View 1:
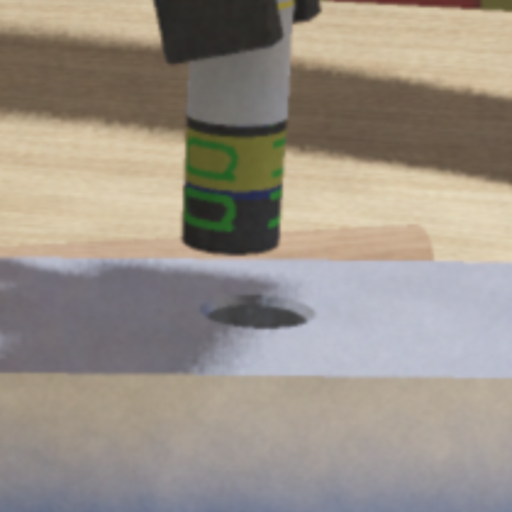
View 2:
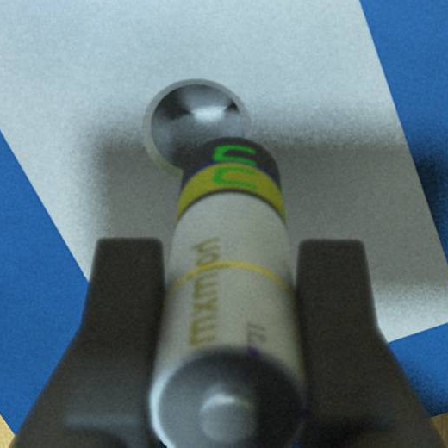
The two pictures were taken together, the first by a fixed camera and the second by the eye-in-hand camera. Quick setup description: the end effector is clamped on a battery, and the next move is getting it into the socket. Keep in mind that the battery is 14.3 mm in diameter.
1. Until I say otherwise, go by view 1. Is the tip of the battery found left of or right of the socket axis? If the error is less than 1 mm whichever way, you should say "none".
Left
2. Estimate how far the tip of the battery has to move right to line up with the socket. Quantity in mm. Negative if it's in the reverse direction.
5
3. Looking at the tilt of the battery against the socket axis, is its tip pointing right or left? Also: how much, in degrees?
0 degrees
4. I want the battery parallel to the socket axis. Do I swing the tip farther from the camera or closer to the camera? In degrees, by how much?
0 degrees
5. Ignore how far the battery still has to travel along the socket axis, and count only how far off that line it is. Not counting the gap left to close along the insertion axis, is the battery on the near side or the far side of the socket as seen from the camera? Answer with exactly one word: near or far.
near
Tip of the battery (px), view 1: [229, 243]
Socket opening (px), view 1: [257, 311]
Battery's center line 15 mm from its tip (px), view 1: [235, 143]
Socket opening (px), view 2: [197, 132]
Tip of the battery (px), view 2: [231, 181]
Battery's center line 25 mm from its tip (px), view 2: [230, 269]
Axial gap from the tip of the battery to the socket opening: 11 mm
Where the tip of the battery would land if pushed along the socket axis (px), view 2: [231, 152]
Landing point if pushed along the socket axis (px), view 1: [226, 318]
